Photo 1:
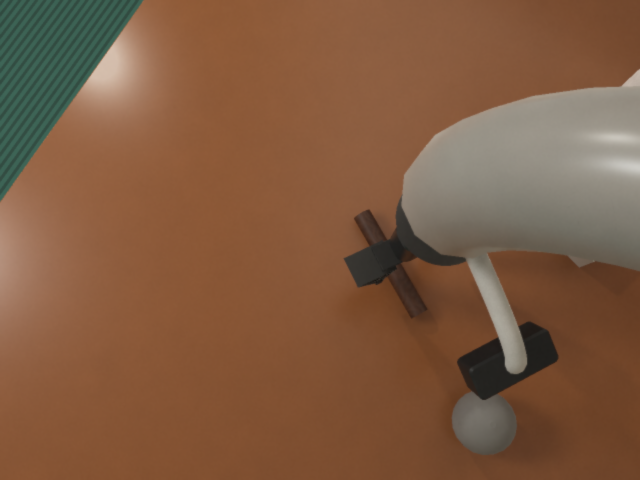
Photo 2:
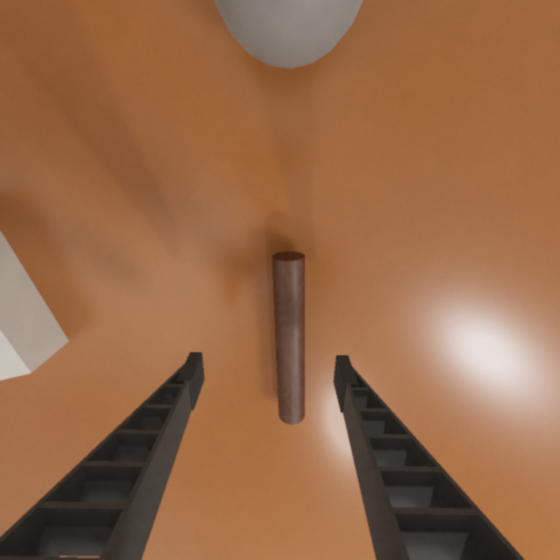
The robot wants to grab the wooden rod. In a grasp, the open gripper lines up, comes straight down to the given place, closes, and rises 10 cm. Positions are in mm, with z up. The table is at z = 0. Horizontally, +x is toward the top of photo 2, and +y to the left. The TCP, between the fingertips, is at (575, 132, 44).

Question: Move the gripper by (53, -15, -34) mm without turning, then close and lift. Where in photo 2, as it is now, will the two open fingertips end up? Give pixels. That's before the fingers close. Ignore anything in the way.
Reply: (235, 251) and (357, 253)

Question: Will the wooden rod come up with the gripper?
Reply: Yes
